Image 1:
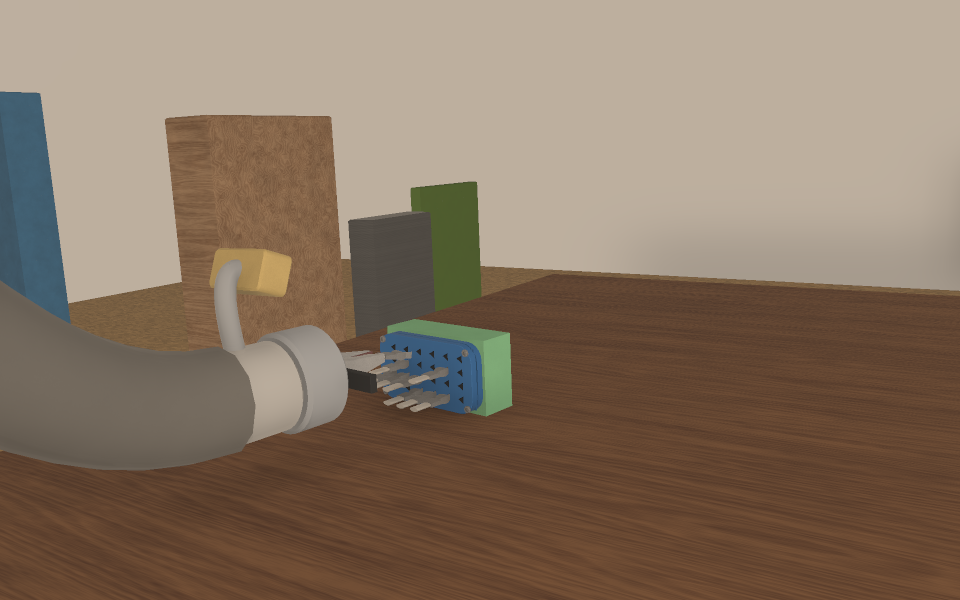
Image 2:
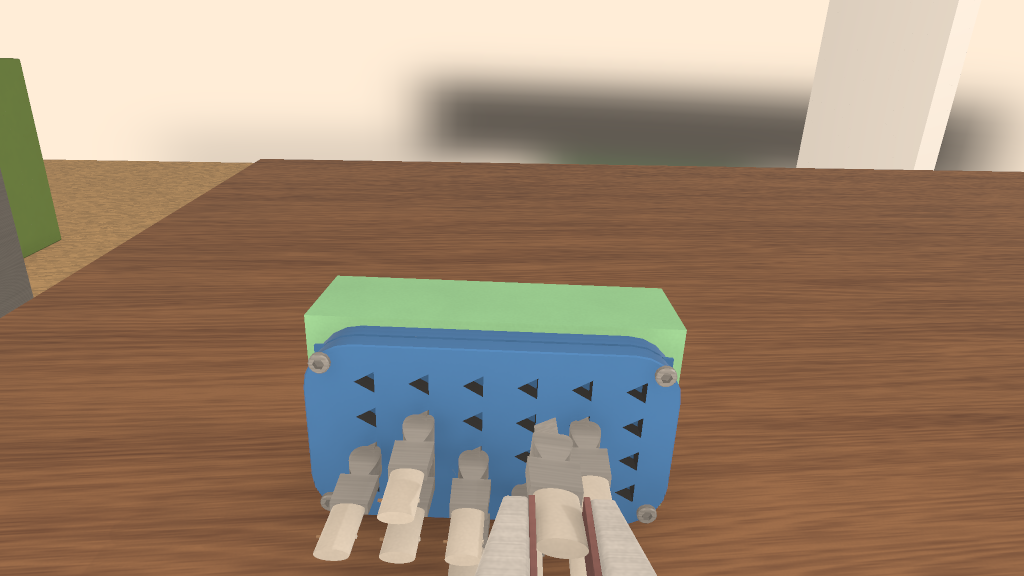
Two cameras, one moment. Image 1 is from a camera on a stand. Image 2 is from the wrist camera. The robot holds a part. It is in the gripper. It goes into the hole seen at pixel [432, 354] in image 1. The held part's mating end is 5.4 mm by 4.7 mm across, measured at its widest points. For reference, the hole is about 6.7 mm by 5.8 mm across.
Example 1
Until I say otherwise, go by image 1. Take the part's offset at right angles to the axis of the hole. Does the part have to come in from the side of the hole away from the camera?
No

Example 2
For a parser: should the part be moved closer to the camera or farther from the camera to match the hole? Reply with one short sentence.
It should be moved farther from the camera.

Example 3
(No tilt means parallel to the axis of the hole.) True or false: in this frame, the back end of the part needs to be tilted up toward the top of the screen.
False

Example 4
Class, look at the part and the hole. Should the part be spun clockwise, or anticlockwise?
anticlockwise

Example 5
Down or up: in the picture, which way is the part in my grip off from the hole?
up

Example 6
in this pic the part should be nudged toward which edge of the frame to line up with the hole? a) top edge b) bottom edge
b

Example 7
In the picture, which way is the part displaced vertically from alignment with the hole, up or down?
Up

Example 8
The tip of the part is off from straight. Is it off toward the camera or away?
away
